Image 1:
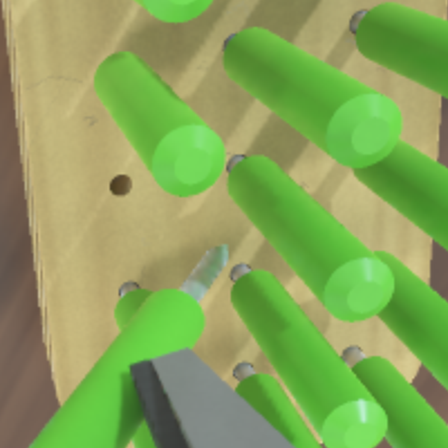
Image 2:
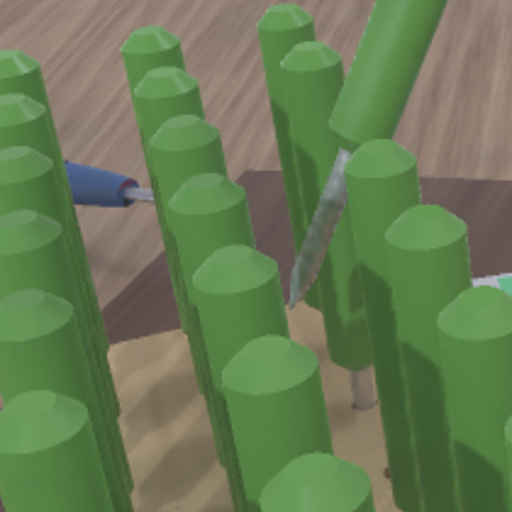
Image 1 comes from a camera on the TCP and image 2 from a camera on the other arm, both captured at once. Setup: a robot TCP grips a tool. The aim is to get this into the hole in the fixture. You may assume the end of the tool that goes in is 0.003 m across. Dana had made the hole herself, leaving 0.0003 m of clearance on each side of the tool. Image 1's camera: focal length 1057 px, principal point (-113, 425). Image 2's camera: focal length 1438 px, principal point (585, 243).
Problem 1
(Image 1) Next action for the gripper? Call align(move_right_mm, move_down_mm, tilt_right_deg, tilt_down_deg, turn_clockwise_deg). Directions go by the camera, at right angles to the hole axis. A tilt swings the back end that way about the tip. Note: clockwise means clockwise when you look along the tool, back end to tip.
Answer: align(-9.8, -0.5, 28, -4, 0)
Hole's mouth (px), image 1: (120, 185)
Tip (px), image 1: (225, 245)
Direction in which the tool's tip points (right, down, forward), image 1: [0.50, -0.49, 0.72]
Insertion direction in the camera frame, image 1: [0.03, -0.49, 0.87]
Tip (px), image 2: (290, 308)
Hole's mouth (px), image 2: (396, 471)
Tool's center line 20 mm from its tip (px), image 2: (347, 163)
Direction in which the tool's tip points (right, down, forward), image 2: [-0.40, 0.88, 0.27]
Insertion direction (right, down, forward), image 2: [0.06, 0.89, 0.46]
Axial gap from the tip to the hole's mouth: 26.1 mm
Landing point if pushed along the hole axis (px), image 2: (321, 481)
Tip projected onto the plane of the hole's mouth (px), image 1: (183, 188)
